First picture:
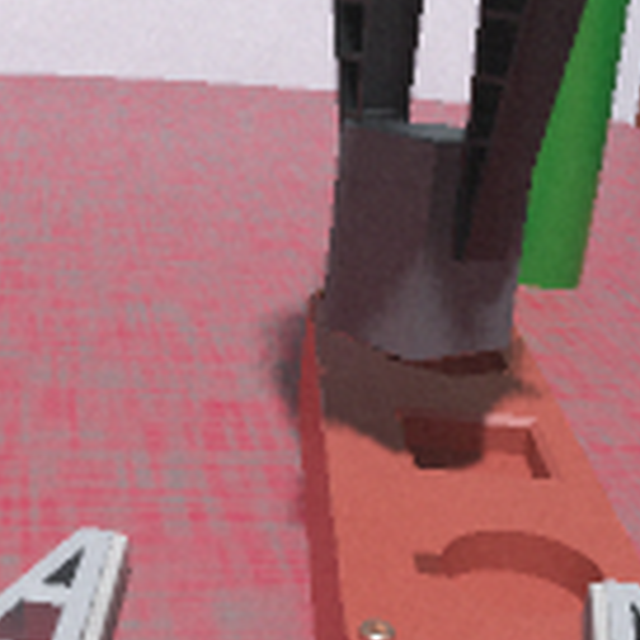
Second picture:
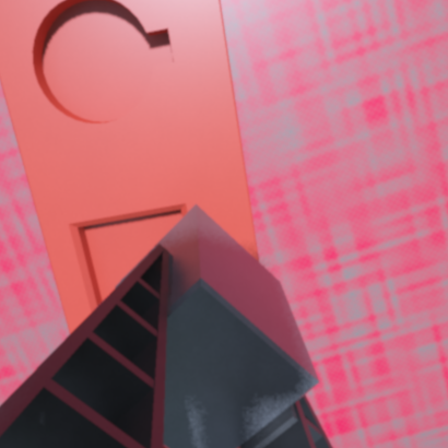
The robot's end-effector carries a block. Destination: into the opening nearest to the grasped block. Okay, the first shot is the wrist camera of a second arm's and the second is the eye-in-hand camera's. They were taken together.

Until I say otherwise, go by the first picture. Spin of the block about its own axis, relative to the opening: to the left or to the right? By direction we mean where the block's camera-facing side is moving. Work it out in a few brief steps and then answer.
Across its tip, its midline runs from (366, 345) to (459, 333)
Matched to the opening, that would run from (351, 334) to (476, 344)
So it's rolled about 36° to the right
Final answer: right
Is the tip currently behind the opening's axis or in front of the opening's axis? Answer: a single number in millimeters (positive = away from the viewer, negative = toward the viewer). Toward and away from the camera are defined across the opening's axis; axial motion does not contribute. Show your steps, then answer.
The first picture: tip at (414, 339), opening at (477, 441)
The second picture: tip at (197, 282), opening at (139, 270)
Let g be the gap along the axis, d the offset away from the first picture's camera, and s the offset to the right in the first picture
s ≈ -19.2 mm
In the first picture it looks 21.5 mm out along the axis: 0.92 g + 0.39 d + 0.01 s = 21.5
In the second picture it looks -2.1 mm out along the axis: 0.33 g + 0.89 d + 0.31 s = -2.1
Solving: g = 25.8 mm, d = -5.2 mm
Final answer: -5.2
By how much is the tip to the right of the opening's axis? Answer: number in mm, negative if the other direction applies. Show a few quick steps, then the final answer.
Tip at (414, 339), opening at (477, 441)
Gap along the axis ≈ 25.7 mm
Pushed straight in, it lands at (400, 437)
Its miss has a component of 76.7 px to the left
Scale that way ≈ 3.99 px/mm
Offset = 76.7 / 3.99 = 19.2 mm
Final answer: -19.2
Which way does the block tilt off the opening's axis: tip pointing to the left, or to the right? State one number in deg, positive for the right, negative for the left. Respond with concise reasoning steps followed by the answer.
Tip at (414, 339)
50 mm back along its center line: (438, 132)
If it were straight, that would be at (444, 135)
The difference has a component of 6.2 px to the left
At about 4.34 px/mm, that's 6.2 / 4.34 = 1.4 mm
Its rear end leans asin(1.4 / 50) = 2° that way, so its tip points to the right
Final answer: 2
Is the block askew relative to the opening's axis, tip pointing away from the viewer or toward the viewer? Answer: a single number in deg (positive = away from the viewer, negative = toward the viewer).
-4
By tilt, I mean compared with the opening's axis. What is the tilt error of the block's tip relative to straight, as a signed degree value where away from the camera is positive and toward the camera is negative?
-4°
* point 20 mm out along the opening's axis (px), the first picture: (489, 367)
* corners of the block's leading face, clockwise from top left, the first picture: (325, 328), (417, 318), (503, 350), (410, 363)
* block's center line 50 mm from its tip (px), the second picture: (202, 386)
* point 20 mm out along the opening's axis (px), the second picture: (131, 291)
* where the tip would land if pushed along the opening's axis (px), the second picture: (198, 255)
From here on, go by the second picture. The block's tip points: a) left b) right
a
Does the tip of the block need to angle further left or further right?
Further right
